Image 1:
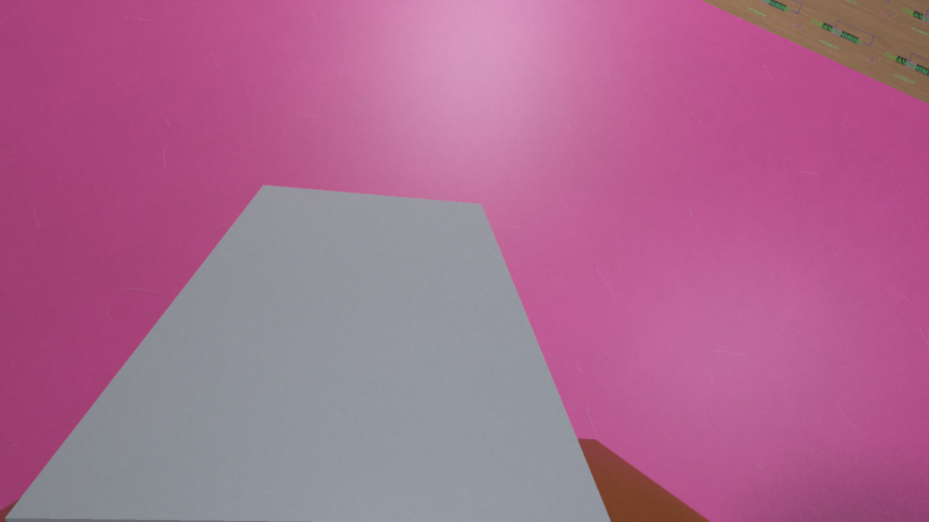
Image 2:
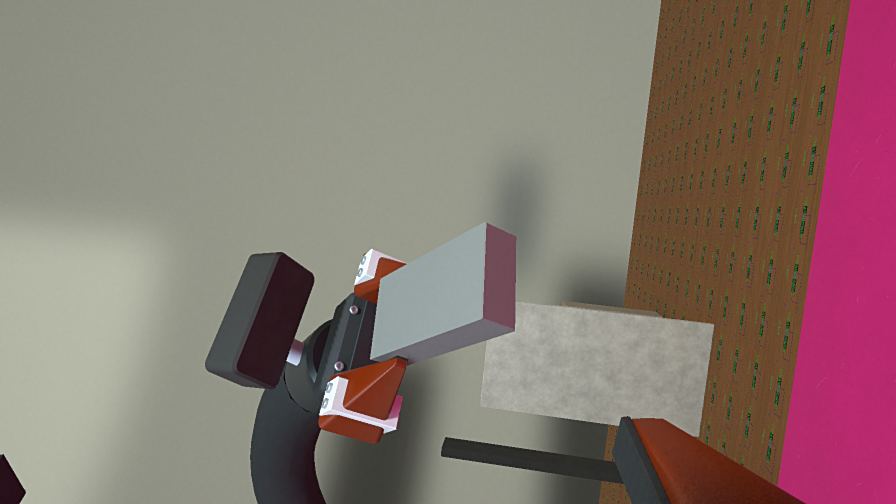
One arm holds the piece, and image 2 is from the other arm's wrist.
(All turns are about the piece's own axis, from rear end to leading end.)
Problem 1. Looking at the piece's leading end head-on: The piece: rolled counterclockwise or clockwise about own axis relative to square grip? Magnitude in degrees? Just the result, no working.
6.5° counterclockwise
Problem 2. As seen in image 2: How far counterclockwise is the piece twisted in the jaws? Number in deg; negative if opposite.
6.5
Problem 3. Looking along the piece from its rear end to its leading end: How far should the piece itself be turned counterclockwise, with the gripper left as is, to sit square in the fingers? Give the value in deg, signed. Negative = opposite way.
6.5
